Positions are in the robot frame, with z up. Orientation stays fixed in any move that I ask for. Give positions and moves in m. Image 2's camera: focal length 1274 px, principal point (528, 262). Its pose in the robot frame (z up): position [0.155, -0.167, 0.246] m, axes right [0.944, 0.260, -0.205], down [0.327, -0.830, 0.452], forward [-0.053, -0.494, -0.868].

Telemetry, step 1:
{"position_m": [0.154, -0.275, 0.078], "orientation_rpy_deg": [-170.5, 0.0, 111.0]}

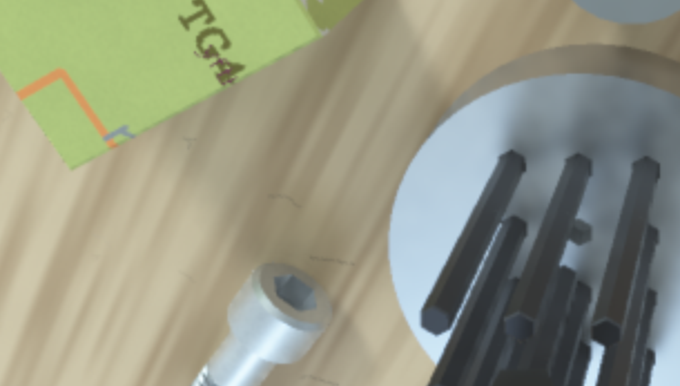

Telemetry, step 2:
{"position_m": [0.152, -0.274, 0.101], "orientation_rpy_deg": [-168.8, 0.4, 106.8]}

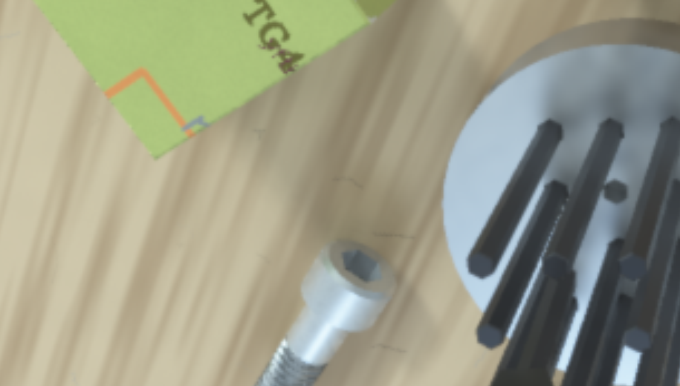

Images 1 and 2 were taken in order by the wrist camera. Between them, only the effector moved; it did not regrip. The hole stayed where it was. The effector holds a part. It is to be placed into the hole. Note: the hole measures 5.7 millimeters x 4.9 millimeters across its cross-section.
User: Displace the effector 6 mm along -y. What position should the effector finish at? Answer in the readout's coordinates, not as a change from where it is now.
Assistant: [0.152, -0.280, 0.101]
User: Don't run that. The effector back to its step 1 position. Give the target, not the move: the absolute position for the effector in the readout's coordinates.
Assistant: [0.154, -0.275, 0.078]
